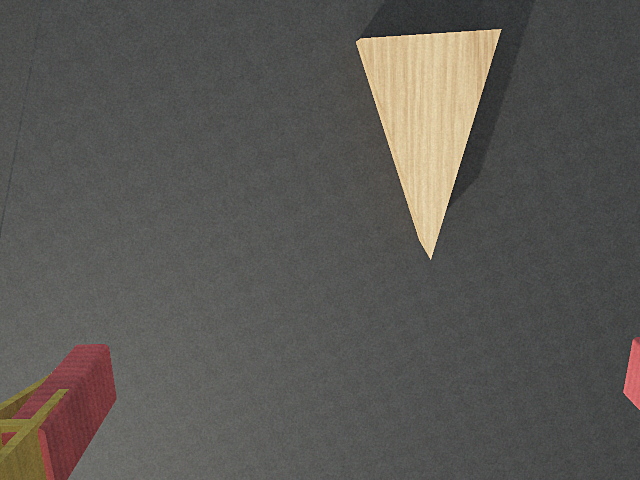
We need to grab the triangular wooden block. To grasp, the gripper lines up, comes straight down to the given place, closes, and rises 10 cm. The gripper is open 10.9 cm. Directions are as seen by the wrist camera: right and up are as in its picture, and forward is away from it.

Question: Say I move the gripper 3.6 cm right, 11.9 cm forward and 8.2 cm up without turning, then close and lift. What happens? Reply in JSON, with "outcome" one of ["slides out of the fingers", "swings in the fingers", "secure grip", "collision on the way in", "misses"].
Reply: {"outcome": "misses"}

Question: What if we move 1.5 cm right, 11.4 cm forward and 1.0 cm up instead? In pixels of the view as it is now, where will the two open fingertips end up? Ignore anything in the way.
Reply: [251, 283] and [508, 279]

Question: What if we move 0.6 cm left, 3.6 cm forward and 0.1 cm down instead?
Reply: [143, 343] and [533, 338]

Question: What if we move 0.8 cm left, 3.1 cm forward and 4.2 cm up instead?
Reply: [128, 189] and [531, 183]

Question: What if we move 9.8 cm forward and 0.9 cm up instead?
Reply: [208, 288] and [485, 284]
